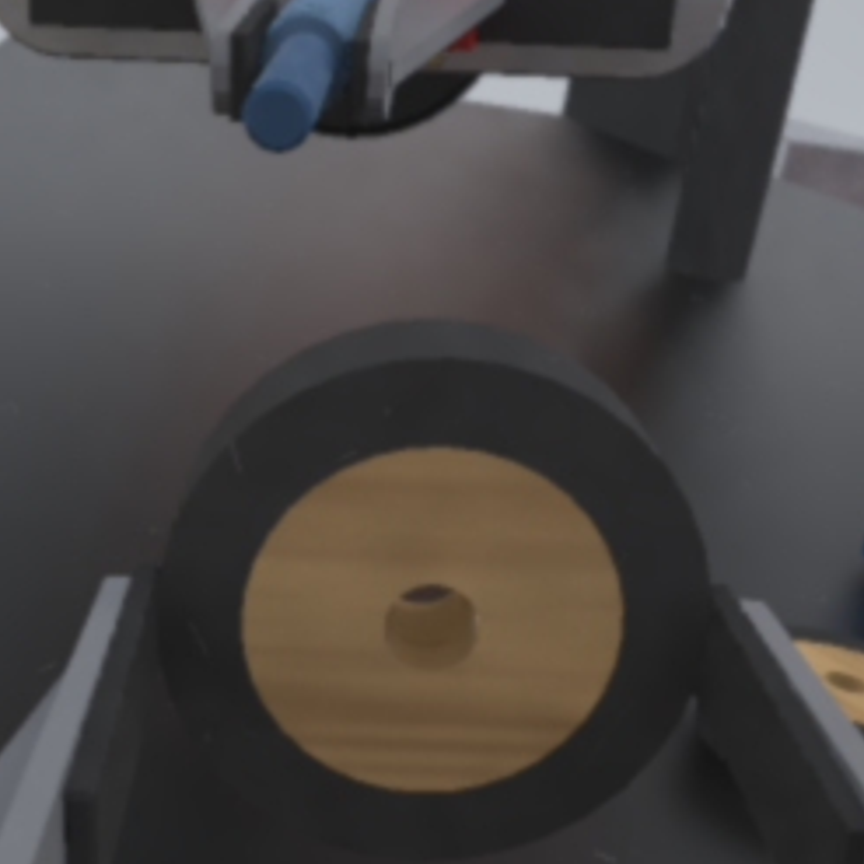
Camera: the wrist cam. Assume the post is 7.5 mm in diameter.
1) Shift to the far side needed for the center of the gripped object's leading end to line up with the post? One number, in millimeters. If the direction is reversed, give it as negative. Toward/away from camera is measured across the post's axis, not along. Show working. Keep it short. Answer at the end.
Leading end at [422, 564], post at [277, 118]
Gap along the axis ≈ 28.8 mm
Pushed straight on, it lands at [424, 450]
Its miss has a component of 302.5 px to the far side
Scale that way ≈ 8.93 px/mm
Offset = 302.5 / 8.93 = 33.9 mm
=> -33.9

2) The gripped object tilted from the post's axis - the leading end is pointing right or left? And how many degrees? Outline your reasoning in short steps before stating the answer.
Leading end at [422, 564]
10 mm back along its center line: [428, 606]
If it were straight, that would be at [421, 613]
The difference has a component of 5.4 px right
At about 10.97 px/mm, that's 5.4 / 10.97 = 0.5 mm
Its back end leans asin(0.5 / 10) = 3° that way, so its leading end points left
=> 3 degrees left

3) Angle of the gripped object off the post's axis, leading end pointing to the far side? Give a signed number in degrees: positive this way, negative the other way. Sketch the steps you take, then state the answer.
If it were straight, the gripped object would be seen about 27° from end-on
It's seen about 23° from end-on
Its back end leans 27 - 23 = 4° to the near side, so its leading end points to the far side
=> 4

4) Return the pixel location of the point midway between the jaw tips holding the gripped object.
[427, 623]

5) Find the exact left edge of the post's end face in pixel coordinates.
[249, 113]

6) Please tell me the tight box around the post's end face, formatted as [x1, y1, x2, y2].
[249, 88, 305, 147]

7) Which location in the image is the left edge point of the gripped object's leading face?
[173, 526]

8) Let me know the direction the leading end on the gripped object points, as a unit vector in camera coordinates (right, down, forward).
[0.02, -0.39, 0.92]

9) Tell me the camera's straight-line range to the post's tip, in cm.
15.9 cm
